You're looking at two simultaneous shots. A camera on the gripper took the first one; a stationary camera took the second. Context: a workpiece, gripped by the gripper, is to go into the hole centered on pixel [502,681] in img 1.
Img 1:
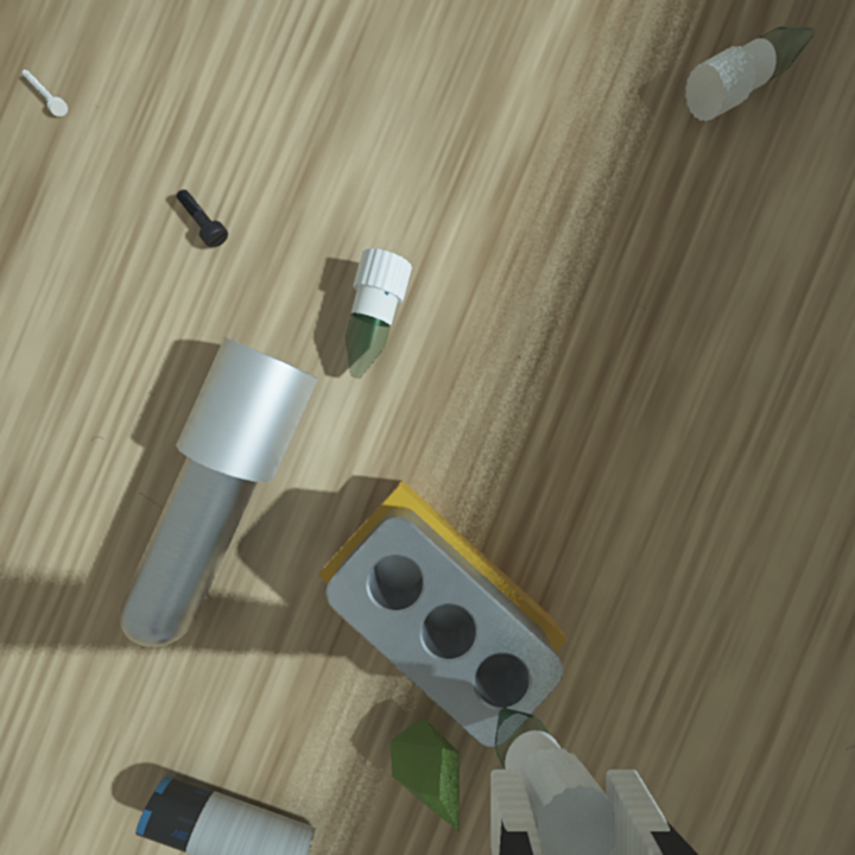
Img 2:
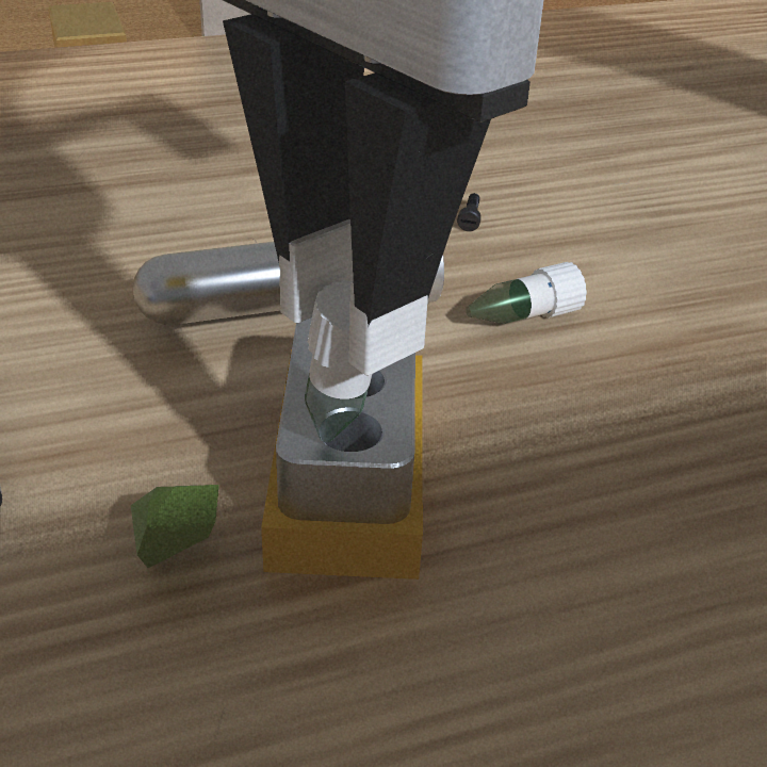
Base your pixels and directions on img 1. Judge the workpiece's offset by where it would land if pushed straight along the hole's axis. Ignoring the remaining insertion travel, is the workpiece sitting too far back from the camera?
Yes.
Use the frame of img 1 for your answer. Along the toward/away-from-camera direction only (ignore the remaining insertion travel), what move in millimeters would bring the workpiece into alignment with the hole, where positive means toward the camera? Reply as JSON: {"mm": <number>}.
{"mm": 10}
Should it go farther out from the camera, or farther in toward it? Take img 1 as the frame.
Farther in toward the camera, 10 mm.
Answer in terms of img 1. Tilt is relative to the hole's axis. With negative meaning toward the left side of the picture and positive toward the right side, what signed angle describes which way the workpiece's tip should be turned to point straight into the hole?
+11°
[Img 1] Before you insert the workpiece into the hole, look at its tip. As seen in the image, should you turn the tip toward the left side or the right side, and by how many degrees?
The right side, 11 degrees
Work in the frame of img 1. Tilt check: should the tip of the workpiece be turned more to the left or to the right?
right
